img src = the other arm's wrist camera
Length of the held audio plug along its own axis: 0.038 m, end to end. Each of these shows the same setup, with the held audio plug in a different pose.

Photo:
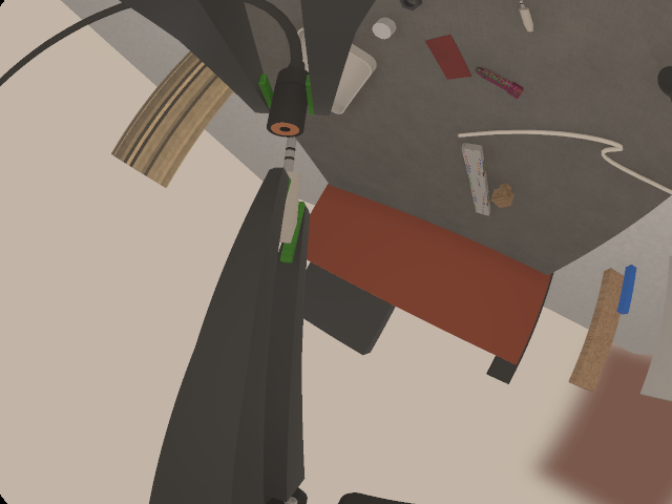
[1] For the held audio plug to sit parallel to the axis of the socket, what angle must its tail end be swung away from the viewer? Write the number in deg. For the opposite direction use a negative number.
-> -1.7
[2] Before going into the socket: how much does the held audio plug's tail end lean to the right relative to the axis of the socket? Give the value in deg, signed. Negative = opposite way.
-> 0.9

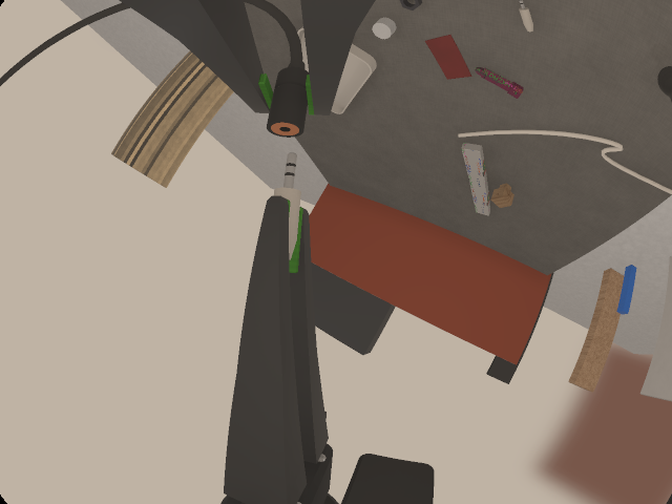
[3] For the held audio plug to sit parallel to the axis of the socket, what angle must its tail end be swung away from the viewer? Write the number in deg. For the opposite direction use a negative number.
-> 0.0
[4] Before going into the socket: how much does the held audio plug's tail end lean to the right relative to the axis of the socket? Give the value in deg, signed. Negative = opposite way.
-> 0.0

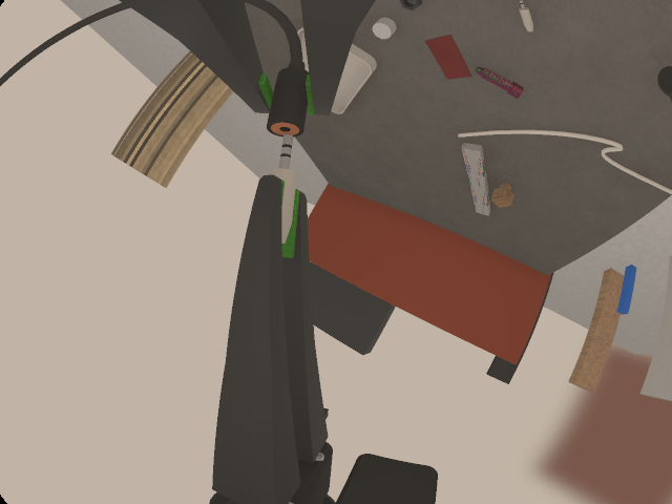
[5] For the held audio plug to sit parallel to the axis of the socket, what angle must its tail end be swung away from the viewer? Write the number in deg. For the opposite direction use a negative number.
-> -0.9
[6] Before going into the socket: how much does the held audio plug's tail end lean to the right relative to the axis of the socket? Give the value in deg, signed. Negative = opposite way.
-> -0.2

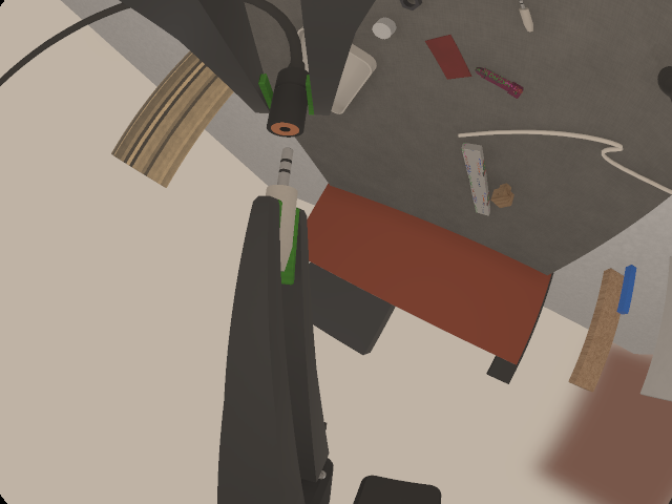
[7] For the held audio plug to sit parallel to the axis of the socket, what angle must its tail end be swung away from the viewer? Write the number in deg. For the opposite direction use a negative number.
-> 5.8
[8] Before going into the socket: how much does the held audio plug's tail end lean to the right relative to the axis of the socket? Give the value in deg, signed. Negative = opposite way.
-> -0.9

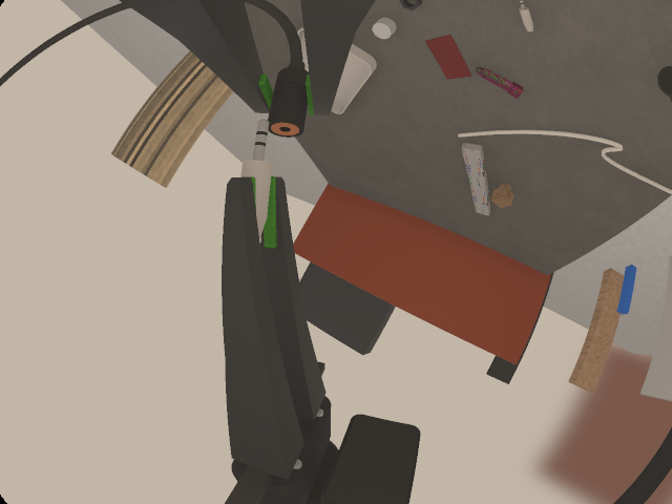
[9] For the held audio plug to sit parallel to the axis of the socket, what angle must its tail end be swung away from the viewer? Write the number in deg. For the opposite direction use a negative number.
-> -9.7

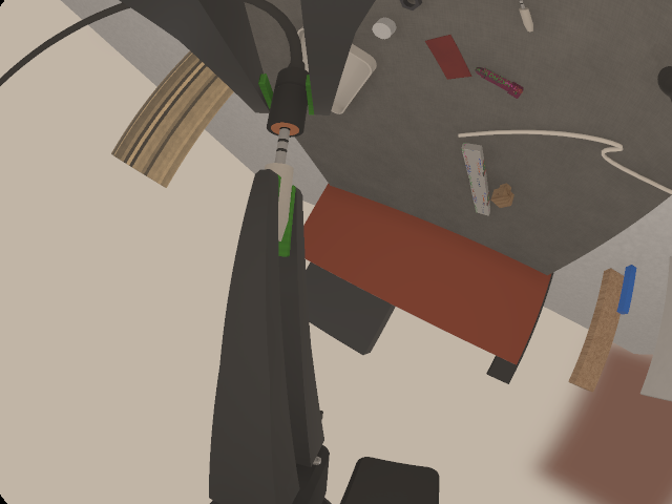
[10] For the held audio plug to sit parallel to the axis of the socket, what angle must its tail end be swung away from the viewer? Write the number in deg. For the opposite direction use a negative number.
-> 0.0
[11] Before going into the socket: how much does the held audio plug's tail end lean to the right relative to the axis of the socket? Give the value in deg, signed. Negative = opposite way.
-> 0.0

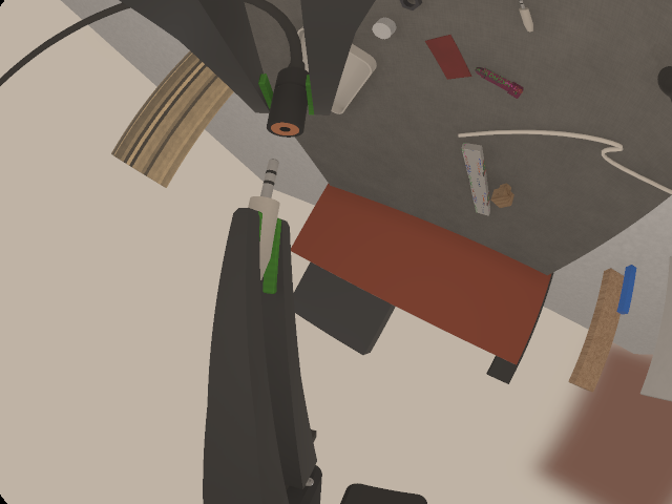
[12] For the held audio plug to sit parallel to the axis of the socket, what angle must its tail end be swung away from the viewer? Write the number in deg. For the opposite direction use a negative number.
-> 5.1
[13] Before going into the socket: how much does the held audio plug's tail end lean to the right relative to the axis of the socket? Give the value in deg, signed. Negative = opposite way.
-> -5.0

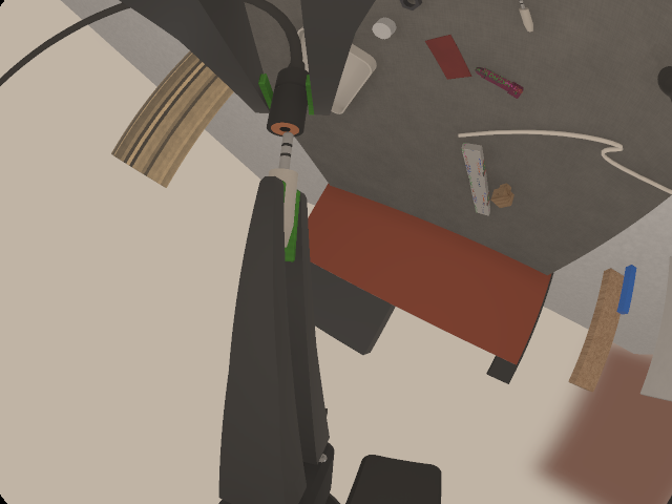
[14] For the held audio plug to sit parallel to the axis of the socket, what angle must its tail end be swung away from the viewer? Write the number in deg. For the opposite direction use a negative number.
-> -1.5
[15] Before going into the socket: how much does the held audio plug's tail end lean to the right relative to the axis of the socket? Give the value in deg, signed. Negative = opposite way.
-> 0.7
